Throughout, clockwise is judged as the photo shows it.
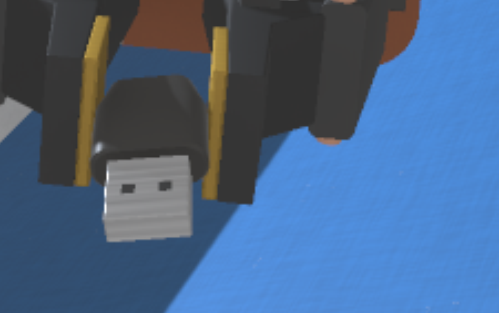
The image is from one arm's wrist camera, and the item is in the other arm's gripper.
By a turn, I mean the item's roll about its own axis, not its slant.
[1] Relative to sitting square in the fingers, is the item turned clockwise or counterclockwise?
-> counterclockwise
